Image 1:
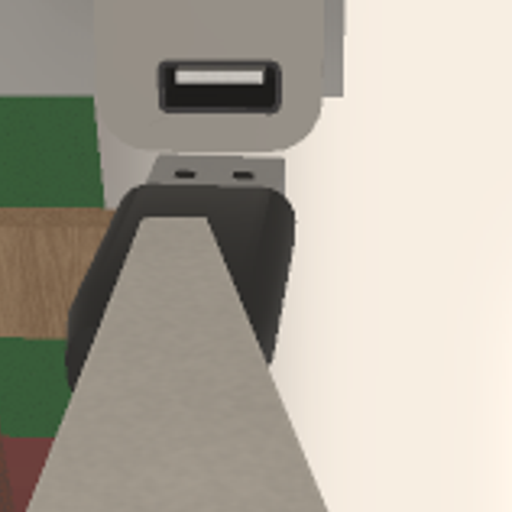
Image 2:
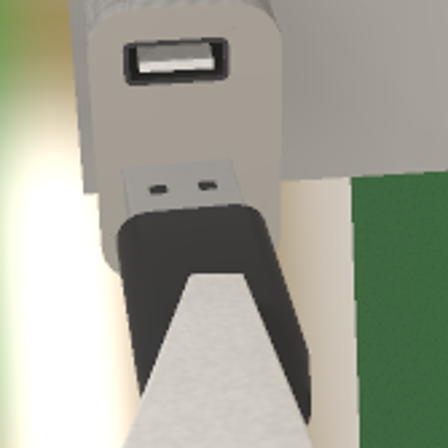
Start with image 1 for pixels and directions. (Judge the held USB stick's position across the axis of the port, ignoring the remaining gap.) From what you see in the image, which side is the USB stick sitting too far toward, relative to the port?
The right
